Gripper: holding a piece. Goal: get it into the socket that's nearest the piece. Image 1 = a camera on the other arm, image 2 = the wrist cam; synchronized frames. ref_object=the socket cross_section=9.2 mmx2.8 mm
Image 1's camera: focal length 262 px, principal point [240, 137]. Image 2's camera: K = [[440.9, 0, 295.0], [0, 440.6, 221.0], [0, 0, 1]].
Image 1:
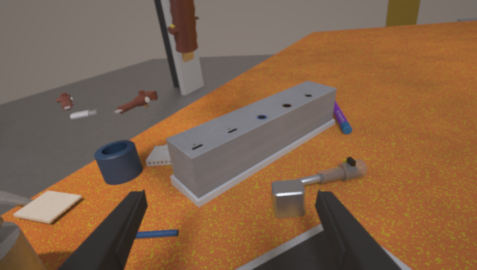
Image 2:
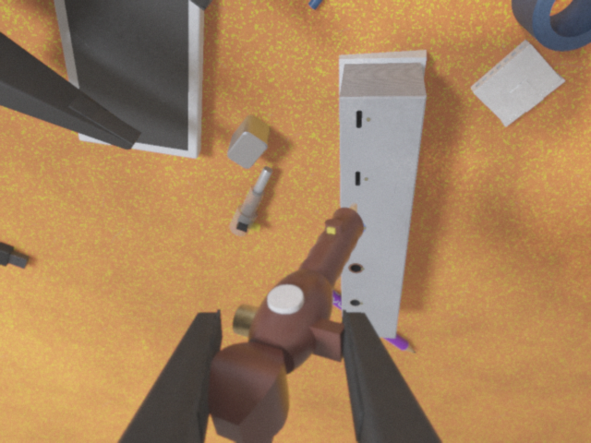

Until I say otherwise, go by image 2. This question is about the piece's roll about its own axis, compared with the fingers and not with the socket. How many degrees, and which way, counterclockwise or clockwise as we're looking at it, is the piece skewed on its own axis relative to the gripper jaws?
7 degrees counterclockwise
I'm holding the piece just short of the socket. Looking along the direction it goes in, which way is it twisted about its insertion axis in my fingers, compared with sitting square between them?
Counterclockwise
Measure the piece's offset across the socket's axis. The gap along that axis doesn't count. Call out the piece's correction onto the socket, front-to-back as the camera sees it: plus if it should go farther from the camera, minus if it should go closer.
-3.1 mm
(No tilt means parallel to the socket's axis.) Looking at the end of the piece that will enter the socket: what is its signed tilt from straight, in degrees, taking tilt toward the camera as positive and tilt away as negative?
-6°
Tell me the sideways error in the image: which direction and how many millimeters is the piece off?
Right, 0.9 mm
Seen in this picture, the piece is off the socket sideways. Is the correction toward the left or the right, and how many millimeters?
Toward the left, 0.9 mm
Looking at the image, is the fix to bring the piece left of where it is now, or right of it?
The fix is to bring it left.
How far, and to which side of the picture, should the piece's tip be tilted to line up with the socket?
16° to the left
